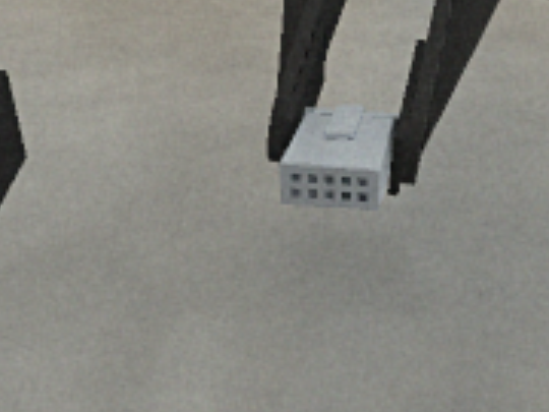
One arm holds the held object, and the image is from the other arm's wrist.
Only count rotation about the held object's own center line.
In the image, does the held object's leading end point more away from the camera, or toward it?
toward
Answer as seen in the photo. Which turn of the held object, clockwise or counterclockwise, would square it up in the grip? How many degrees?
7° clockwise
